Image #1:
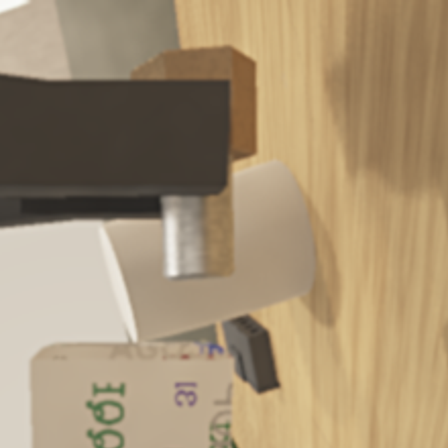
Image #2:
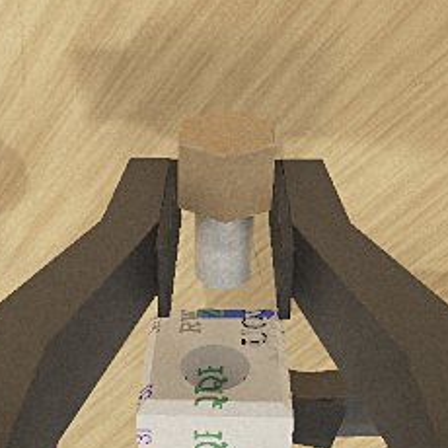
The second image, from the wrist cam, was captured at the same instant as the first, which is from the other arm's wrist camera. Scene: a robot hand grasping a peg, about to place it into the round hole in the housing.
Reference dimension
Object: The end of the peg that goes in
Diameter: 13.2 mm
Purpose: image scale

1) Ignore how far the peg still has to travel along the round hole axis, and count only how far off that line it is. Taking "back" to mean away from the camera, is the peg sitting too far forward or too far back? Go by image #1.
too far forward
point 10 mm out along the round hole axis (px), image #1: [104, 291]
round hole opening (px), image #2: [215, 366]
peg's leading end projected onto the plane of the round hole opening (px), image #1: [197, 343]
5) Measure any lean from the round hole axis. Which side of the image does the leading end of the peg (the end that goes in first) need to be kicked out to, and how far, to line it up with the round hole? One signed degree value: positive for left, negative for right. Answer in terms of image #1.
3°
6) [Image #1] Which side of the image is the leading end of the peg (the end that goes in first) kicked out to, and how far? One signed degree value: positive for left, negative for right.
-3°
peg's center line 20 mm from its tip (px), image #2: [224, 199]
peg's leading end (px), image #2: [222, 274]
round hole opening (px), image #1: [104, 344]
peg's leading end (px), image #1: [199, 278]
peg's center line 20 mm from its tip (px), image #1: [196, 164]
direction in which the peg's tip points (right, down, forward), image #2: [0.00, 0.85, 0.53]
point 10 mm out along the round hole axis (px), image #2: [215, 329]
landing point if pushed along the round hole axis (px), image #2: [222, 316]
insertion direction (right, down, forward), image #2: [0.01, 0.88, 0.48]
